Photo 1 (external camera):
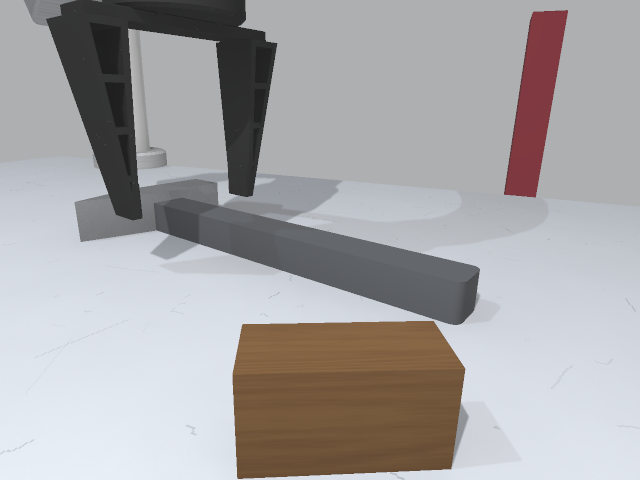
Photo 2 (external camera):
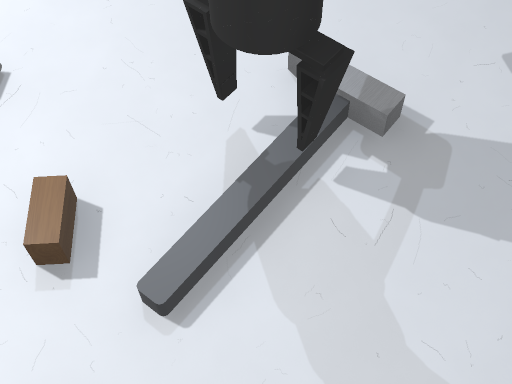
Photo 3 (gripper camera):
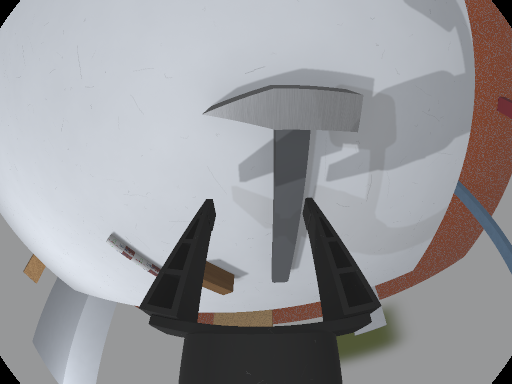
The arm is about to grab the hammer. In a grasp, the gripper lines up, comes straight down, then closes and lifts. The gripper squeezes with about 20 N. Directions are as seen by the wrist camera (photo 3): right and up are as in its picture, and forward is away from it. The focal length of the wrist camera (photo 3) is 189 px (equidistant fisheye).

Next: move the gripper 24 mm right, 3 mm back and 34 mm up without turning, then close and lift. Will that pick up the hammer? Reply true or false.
true

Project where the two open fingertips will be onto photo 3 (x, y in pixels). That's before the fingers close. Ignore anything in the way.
[245, 162] and [333, 162]

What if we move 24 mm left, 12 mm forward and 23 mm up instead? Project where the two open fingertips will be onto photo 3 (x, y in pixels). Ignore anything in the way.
[190, 178] and [271, 177]

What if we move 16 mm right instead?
[234, 207] and [322, 205]
